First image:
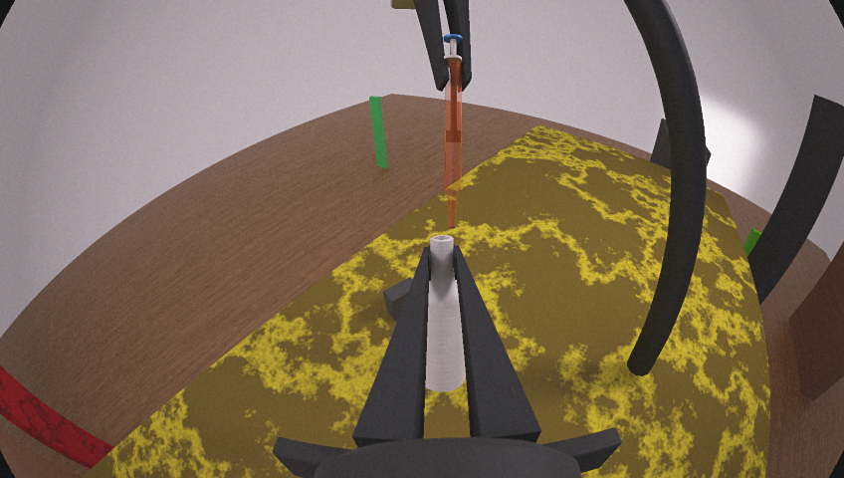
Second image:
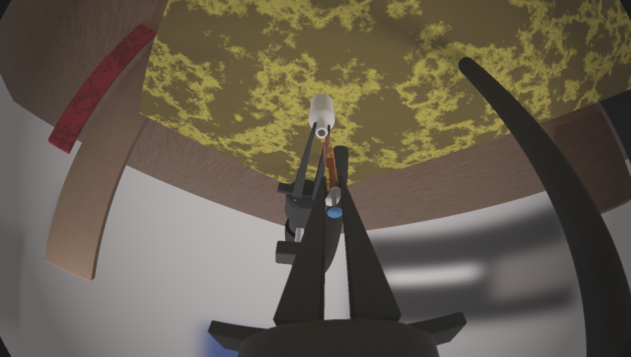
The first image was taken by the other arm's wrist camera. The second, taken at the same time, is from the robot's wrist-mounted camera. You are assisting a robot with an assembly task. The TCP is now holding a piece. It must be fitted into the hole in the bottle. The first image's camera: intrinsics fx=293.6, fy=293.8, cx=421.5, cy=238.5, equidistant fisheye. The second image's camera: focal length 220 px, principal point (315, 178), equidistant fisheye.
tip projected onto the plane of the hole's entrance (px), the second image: (326, 133)
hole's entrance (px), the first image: (441, 237)
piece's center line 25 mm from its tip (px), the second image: (328, 148)
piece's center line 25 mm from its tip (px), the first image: (452, 183)
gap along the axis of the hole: 6.1 mm
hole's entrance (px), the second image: (321, 133)
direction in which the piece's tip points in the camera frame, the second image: [-0.01, -0.62, 0.78]
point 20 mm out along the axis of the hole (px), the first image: (441, 203)

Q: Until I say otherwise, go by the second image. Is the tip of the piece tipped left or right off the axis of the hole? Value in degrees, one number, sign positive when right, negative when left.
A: -2

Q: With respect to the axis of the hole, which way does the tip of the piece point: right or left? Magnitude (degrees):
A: 2° left
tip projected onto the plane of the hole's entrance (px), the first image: (451, 237)
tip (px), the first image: (451, 227)
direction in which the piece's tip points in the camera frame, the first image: [-0.01, 0.97, 0.24]
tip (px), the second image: (326, 136)
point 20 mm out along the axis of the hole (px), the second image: (321, 141)
